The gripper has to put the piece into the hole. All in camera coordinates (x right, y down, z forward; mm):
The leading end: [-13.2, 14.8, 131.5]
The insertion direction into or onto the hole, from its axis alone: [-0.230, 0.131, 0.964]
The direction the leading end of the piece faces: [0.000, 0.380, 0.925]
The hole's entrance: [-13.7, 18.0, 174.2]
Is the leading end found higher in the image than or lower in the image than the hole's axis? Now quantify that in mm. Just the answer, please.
lower, 2.6 mm
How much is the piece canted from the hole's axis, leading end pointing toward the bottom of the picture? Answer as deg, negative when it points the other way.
+15
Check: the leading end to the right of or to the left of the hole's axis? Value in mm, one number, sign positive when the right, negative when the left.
-9.3
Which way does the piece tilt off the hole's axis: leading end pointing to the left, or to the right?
right
